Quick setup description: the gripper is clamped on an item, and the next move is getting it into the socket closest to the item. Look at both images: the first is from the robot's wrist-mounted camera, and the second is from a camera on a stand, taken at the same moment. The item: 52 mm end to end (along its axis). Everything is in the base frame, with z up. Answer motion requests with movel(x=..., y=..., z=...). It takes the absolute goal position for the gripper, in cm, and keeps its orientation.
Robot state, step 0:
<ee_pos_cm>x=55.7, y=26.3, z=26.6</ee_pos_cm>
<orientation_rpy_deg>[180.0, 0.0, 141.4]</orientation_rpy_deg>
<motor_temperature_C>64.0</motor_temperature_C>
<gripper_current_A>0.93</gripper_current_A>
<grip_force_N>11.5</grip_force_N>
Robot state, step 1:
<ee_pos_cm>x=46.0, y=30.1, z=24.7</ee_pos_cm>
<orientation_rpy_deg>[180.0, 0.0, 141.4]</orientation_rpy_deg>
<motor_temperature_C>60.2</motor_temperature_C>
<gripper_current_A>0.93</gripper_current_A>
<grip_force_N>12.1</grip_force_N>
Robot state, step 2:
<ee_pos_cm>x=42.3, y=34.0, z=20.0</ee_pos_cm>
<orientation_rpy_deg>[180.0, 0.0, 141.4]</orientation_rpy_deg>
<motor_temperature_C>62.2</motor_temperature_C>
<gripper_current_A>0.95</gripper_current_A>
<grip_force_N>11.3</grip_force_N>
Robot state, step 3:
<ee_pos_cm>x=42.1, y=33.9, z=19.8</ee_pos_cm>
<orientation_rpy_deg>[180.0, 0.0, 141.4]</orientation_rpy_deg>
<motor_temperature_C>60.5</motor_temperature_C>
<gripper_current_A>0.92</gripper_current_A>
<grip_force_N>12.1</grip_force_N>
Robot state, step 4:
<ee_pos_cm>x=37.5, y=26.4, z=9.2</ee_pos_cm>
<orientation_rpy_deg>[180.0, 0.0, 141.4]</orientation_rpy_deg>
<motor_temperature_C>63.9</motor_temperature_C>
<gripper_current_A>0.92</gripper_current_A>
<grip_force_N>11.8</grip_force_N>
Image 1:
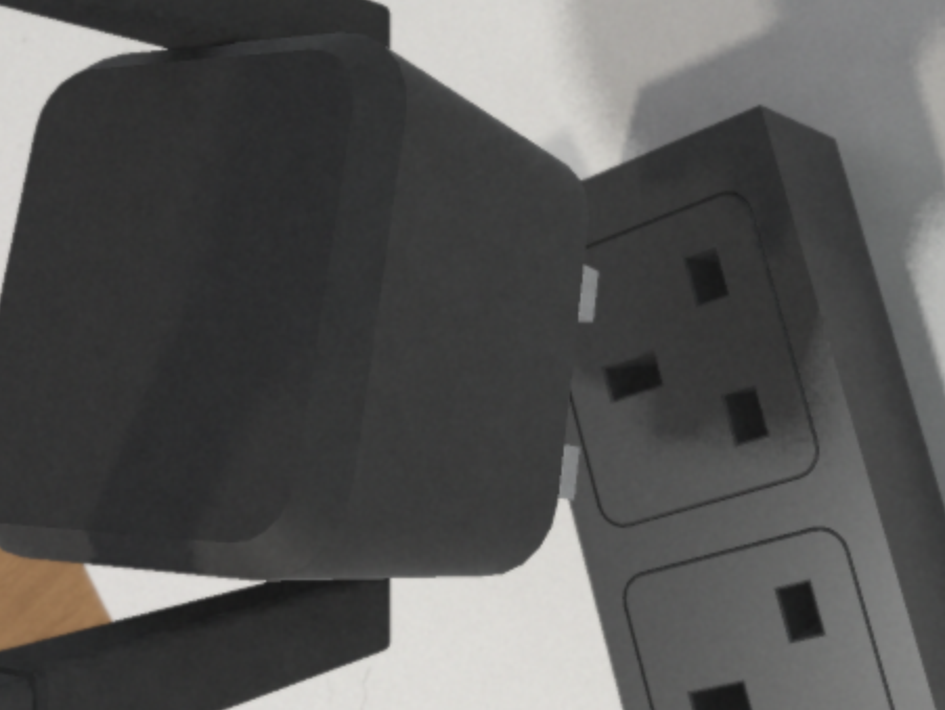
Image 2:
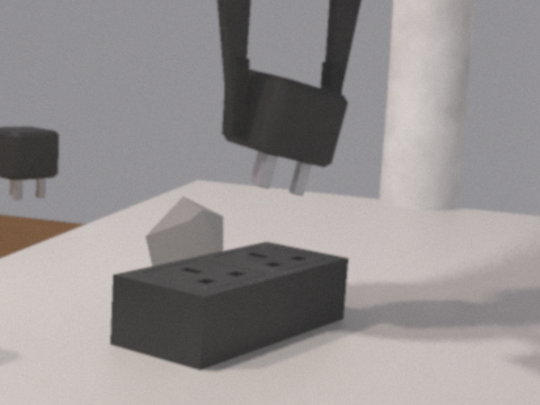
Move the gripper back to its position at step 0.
movel(x=55.7, y=26.3, z=26.6)
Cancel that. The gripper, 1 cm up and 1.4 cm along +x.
movel(x=38.9, y=26.4, z=10.2)
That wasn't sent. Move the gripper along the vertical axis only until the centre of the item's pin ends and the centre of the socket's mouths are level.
movel(x=37.5, y=26.4, z=5.7)
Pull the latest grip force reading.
11.8 N
